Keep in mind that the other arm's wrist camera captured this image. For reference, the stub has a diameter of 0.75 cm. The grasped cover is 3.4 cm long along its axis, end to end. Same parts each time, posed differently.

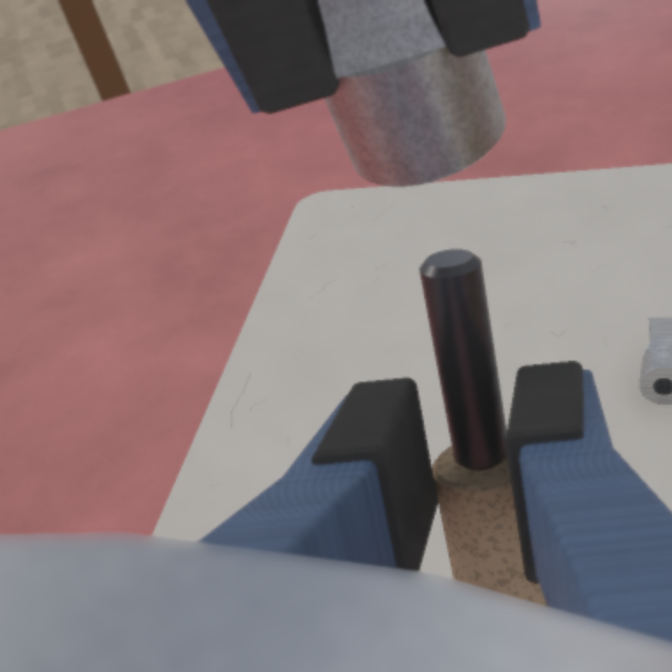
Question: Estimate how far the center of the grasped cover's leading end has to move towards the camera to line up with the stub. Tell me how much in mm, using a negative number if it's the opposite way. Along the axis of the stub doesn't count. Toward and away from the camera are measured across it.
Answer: 1.2

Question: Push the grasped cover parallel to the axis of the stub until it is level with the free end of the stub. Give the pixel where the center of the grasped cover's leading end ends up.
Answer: (448, 254)

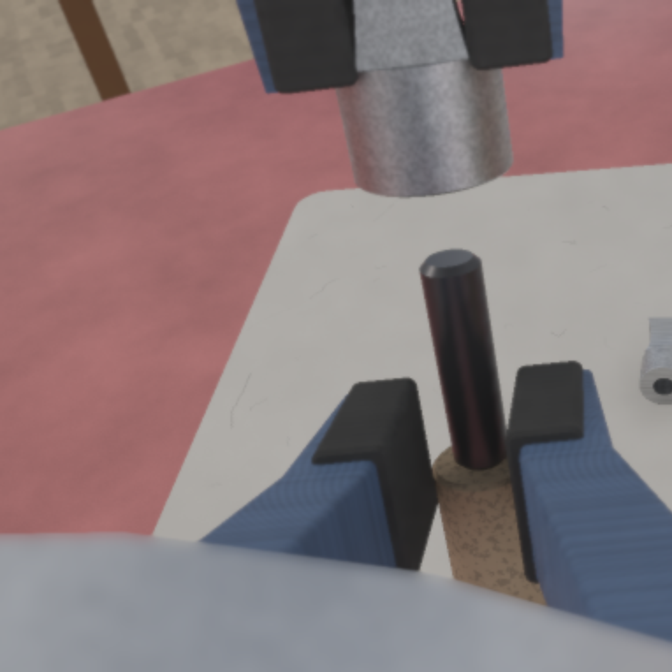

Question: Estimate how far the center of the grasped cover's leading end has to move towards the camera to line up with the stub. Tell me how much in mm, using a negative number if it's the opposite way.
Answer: 0.0

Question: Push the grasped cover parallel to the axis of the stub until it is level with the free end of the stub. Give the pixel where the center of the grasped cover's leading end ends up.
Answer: (449, 257)

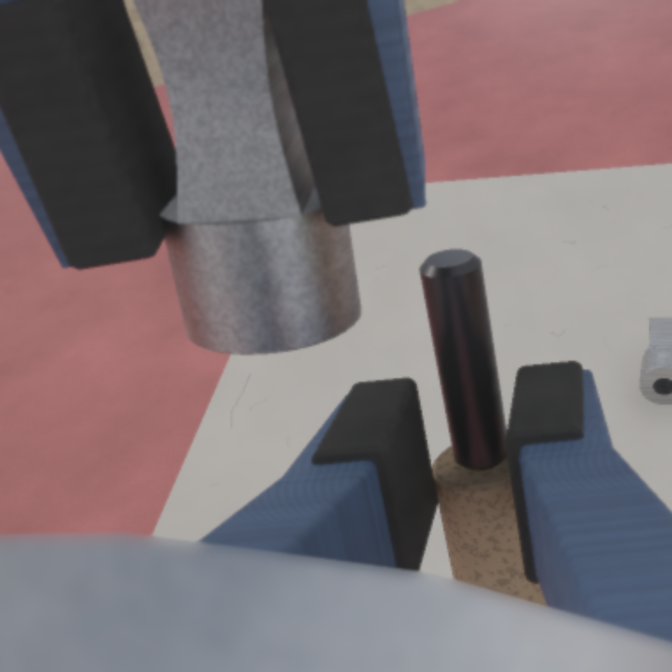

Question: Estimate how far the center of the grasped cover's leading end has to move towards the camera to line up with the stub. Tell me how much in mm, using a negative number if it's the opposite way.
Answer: -12.1

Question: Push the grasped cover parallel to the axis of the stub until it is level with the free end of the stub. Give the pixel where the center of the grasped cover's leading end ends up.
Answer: (278, 329)

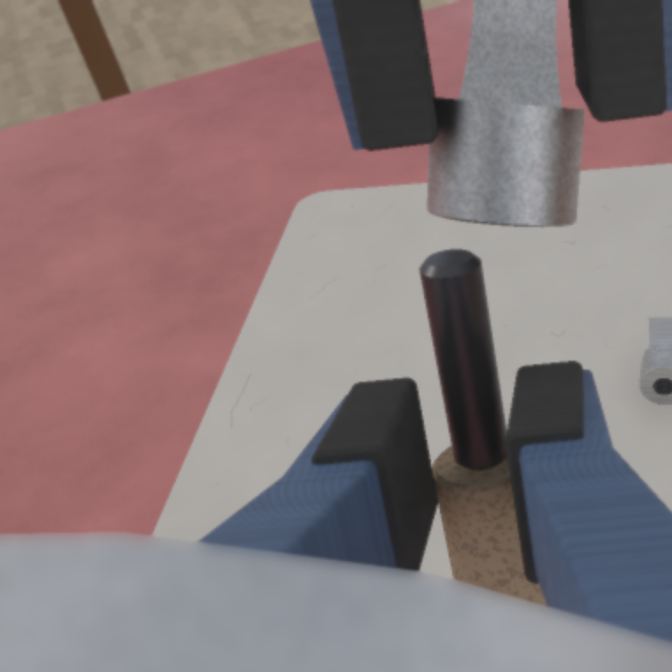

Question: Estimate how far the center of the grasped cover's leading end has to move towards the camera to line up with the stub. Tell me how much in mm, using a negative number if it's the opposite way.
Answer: 4.0

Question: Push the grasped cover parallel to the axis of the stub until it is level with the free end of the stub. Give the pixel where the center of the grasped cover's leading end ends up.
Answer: (504, 238)

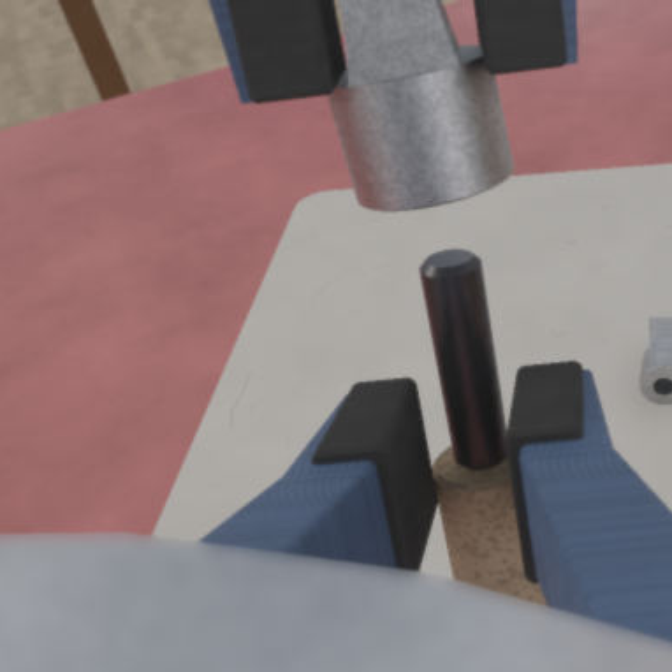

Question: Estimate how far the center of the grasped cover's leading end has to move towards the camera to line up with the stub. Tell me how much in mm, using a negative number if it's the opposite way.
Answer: -1.4

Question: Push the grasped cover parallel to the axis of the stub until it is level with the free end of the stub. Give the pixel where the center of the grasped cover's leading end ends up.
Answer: (449, 262)

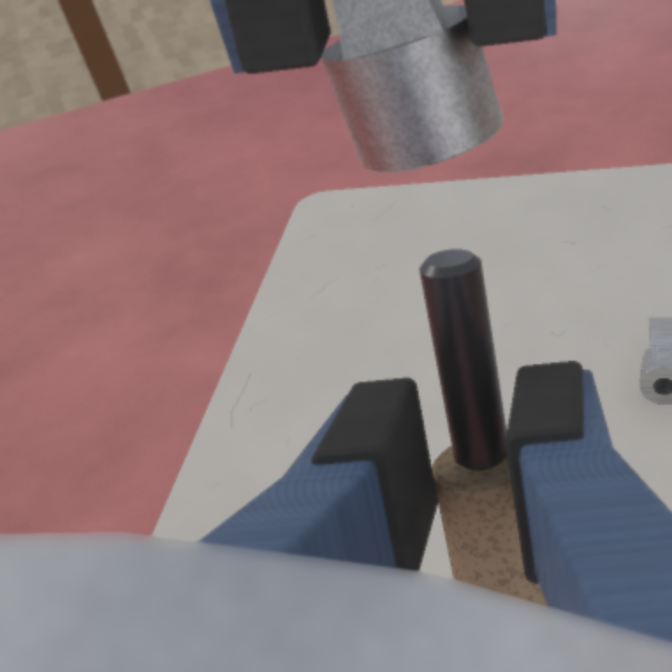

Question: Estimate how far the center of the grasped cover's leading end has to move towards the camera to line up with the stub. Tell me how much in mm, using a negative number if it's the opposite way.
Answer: 10.5

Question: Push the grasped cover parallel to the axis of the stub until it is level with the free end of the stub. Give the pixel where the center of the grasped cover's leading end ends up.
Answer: (447, 228)

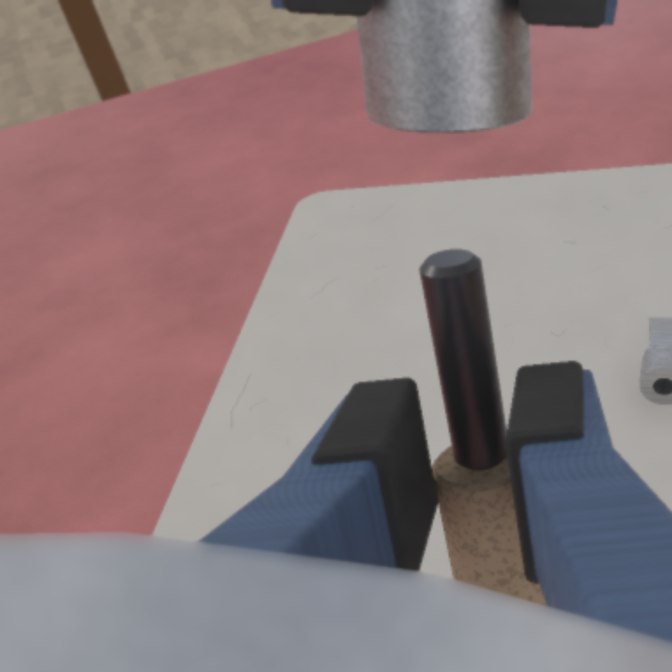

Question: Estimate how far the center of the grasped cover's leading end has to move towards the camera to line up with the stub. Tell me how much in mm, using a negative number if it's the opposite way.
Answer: -0.8

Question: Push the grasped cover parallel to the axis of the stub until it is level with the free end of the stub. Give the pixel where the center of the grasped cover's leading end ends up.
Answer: (471, 257)

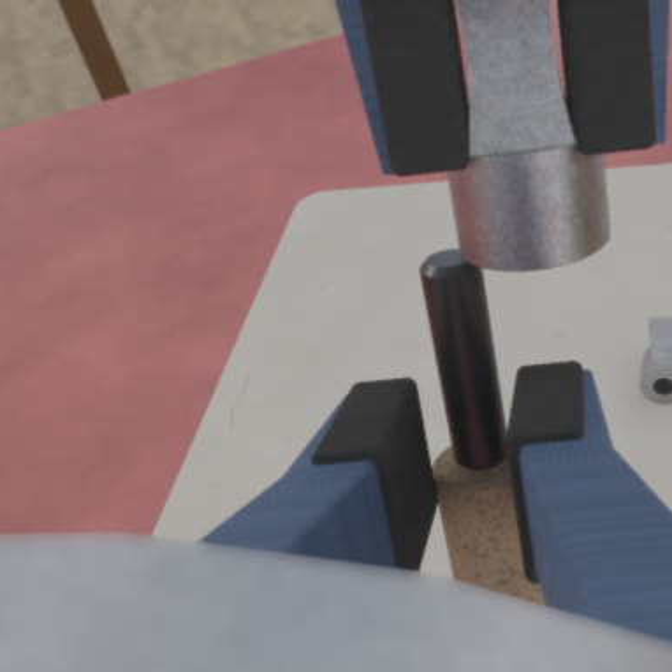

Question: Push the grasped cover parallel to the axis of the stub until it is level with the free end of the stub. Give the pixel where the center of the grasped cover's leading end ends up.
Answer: (535, 247)
